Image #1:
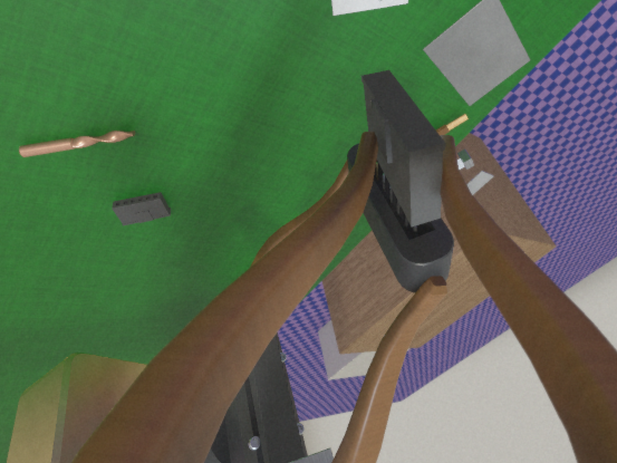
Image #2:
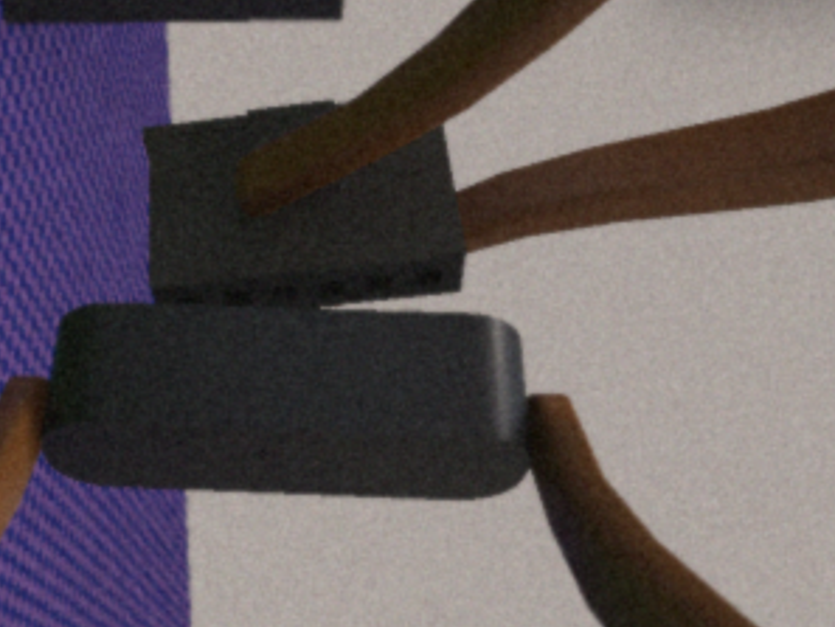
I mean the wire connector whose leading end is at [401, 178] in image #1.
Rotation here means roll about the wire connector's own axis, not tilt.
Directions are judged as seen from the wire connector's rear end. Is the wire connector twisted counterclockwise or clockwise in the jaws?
Counterclockwise
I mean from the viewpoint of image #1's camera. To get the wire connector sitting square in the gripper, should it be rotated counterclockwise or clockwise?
Clockwise
